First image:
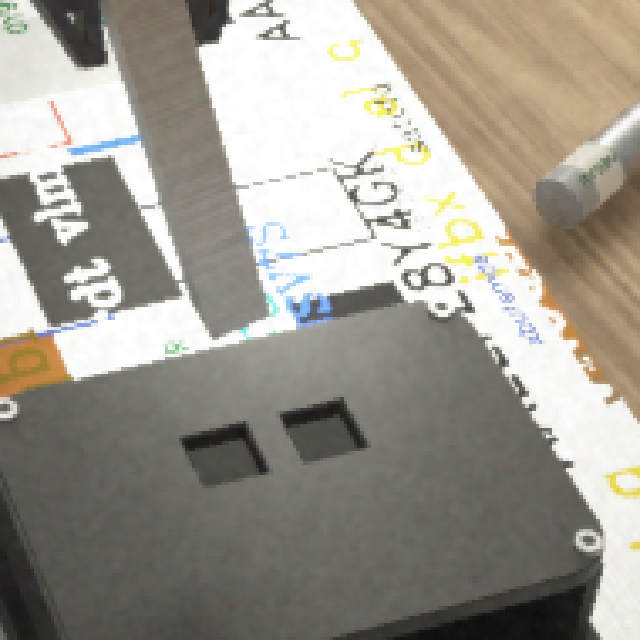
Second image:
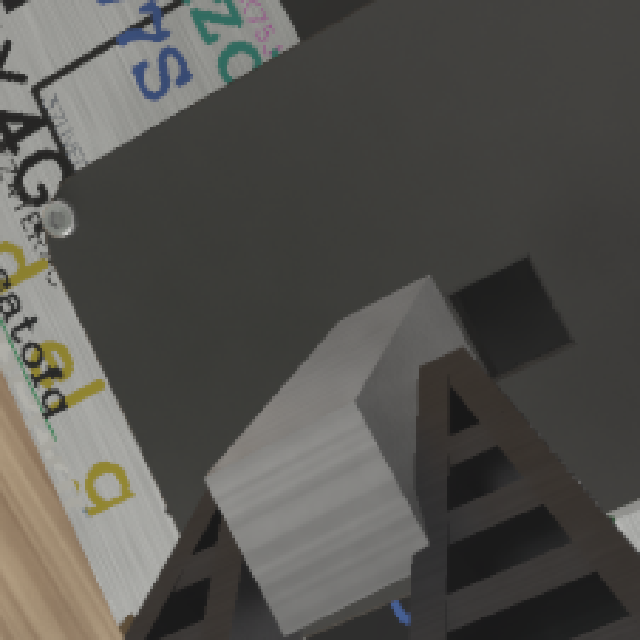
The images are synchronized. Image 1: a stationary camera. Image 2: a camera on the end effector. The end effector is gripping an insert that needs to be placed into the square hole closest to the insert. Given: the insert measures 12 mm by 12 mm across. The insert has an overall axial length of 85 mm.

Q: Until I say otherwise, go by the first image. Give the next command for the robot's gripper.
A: Swing the insert's rear end 14° to the right and 3° away from the viewer, pivoting on its tip. Shift the insert 0.9 mm to the right and 5.8 mm away from the viewer. Then slide it straight in.
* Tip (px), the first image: (230, 308)
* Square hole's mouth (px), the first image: (224, 454)
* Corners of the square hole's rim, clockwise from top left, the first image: (182, 438), (243, 424), (267, 470), (205, 485)
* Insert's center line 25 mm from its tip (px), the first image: (202, 213)
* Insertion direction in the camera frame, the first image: [-0.02, 0.75, 0.66]
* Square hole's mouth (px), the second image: (507, 319)
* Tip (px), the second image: (409, 343)
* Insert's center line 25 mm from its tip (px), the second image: (391, 377)
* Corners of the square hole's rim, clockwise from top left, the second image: (446, 296), (525, 257), (570, 342), (489, 380)
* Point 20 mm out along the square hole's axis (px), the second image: (468, 347)
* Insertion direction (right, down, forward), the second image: [0.42, -0.02, 0.91]
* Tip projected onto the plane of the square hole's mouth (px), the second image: (510, 278)
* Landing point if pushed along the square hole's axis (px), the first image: (218, 475)
